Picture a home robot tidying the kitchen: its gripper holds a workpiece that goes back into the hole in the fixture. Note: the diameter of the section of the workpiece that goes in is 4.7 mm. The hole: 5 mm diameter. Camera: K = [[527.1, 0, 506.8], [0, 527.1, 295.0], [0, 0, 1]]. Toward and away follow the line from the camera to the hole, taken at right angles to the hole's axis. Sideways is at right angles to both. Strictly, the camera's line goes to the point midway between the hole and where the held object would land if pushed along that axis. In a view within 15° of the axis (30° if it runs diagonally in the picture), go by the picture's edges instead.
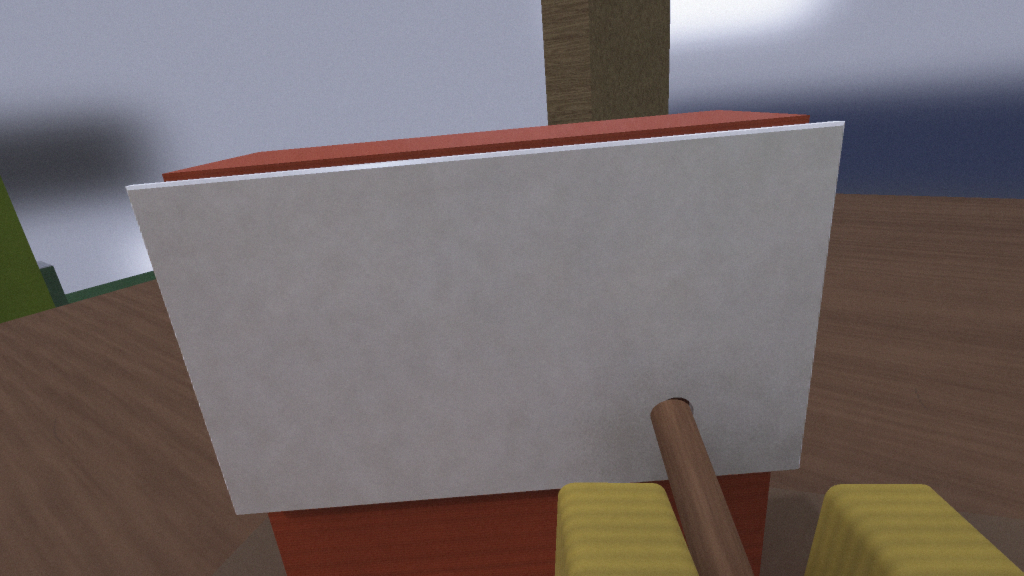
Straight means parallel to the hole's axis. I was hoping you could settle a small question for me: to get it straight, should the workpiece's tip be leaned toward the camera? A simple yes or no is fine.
No
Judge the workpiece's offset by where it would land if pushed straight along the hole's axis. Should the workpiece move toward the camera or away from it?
away
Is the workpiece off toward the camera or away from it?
toward
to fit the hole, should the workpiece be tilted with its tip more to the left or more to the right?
left
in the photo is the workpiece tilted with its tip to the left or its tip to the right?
right
